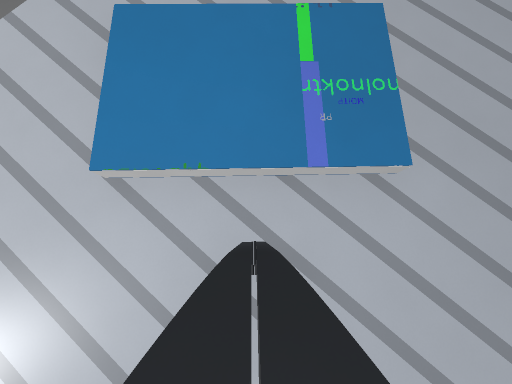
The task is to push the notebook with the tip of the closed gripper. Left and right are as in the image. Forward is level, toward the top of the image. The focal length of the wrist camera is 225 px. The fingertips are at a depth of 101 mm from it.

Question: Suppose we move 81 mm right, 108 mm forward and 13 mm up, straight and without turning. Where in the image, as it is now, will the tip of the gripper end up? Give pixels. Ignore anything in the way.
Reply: (417, 24)

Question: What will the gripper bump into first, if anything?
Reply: The notebook
